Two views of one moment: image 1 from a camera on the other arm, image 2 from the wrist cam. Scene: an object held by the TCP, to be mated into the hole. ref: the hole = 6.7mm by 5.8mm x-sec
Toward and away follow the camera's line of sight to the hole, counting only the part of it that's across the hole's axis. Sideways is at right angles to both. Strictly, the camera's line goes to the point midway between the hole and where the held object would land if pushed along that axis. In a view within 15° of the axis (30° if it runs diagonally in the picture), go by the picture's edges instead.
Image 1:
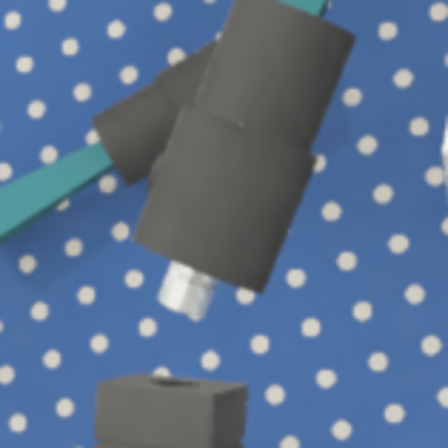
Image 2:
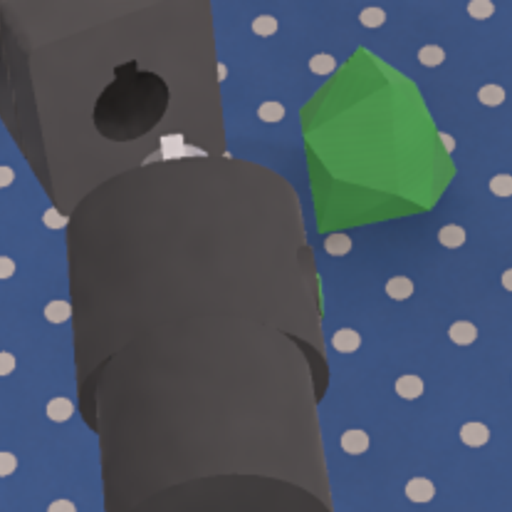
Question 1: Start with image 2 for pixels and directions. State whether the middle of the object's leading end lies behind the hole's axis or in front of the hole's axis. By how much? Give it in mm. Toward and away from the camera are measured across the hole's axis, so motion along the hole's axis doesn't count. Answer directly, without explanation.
0.0 mm
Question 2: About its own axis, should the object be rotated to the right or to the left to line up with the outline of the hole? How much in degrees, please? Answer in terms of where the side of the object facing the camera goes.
0°
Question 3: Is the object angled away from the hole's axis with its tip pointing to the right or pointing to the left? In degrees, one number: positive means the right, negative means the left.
17
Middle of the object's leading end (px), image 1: (180, 308)
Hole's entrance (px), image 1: (175, 383)
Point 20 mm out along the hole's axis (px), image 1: (187, 198)
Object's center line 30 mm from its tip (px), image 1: (285, 42)
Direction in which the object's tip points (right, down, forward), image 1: [-0.36, 0.91, 0.20]
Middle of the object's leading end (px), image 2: (176, 174)
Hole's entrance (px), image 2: (131, 106)
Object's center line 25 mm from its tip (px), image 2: (210, 446)
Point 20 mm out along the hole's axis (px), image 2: (249, 280)
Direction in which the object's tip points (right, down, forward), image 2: [-0.05, -0.78, 0.63]
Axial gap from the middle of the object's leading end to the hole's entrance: 8.2 mm
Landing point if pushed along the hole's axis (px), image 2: (130, 107)
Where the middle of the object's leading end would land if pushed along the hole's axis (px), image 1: (175, 383)
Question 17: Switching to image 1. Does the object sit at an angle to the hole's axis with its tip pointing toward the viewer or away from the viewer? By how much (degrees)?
Away, 6°
